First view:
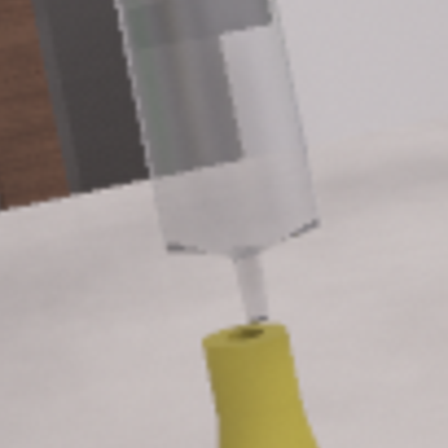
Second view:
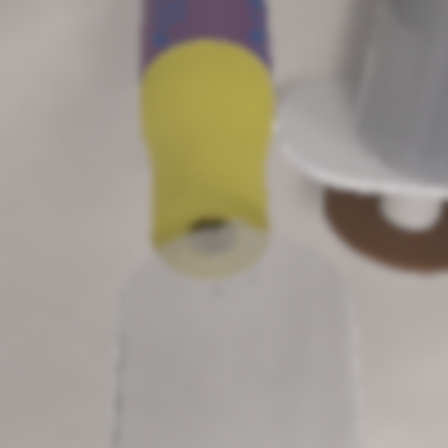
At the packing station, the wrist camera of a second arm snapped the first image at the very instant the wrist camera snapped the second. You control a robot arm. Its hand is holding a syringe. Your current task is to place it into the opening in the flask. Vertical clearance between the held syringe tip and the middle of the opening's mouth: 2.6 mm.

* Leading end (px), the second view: (235,231)
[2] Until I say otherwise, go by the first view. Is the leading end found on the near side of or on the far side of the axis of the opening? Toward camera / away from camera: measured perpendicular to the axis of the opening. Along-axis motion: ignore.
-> Near side
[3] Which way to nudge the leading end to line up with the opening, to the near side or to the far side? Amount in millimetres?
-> 2.9 mm to the far side
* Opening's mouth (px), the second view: (210,236)
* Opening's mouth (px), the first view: (244,335)
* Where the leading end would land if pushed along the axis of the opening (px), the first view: (262,337)
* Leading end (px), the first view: (259,319)
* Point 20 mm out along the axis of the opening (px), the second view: (214,373)
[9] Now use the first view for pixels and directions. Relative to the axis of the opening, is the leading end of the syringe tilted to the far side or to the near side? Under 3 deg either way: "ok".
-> ok
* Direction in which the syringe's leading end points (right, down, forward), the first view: [0.19, 0.98, -0.06]
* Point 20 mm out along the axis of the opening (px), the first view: (217,201)
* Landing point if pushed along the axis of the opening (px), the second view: (235,215)
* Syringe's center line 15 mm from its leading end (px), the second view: (235,334)
